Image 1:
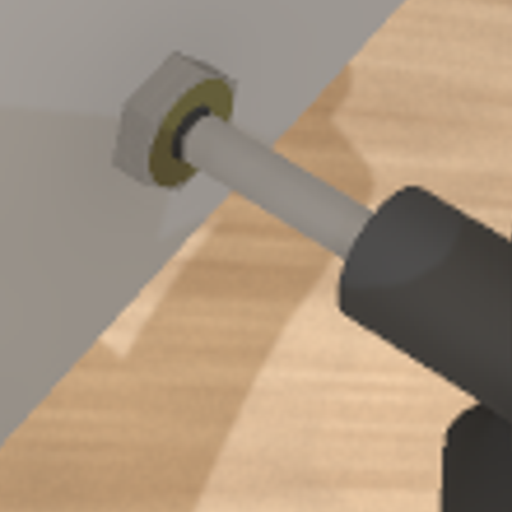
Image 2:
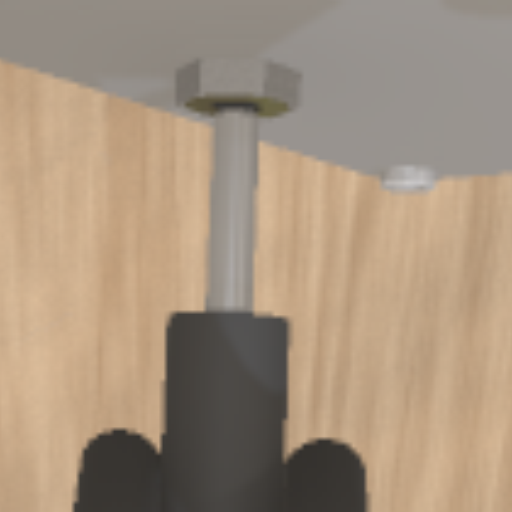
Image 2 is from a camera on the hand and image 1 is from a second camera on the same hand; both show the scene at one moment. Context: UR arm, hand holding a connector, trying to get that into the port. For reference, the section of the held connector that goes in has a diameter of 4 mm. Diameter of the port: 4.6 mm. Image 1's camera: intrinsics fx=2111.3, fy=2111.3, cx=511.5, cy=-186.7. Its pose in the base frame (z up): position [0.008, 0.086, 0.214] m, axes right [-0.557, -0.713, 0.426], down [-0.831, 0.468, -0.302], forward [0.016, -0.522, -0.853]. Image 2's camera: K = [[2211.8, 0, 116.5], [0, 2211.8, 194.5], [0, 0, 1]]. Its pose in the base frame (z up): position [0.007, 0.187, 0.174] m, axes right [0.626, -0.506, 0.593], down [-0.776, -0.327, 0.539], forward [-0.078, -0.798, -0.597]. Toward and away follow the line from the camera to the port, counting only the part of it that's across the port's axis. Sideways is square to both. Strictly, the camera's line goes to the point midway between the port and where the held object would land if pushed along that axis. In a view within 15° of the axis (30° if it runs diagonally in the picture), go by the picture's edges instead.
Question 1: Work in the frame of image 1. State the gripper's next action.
It's lined up and straight, so push it straight in.

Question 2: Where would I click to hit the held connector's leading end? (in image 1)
(195, 135)

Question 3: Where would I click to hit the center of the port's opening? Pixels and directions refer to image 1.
(191, 132)

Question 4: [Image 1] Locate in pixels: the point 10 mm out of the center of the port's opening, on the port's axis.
(293, 195)

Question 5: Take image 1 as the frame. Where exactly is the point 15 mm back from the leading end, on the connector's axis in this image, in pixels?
(351, 230)

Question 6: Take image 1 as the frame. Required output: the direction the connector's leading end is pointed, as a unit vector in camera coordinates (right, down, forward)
[-0.81, -0.39, 0.44]

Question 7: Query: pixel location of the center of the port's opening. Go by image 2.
(237, 106)

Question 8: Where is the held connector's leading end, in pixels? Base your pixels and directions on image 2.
(236, 111)

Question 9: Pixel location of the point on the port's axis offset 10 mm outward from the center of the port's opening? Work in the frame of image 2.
(232, 221)

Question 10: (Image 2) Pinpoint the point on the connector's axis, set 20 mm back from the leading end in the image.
(227, 342)

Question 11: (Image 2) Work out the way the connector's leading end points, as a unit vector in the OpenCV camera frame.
[0.05, -0.98, 0.17]

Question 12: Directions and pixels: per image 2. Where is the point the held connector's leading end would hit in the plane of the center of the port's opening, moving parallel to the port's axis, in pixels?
(237, 106)

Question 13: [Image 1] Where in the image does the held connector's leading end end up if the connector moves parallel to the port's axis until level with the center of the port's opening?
(191, 132)

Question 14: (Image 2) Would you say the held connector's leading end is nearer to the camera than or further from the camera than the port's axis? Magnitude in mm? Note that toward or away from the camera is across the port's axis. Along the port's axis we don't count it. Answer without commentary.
0.0 mm

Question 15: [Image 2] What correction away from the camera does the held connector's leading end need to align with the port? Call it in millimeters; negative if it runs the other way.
0.0
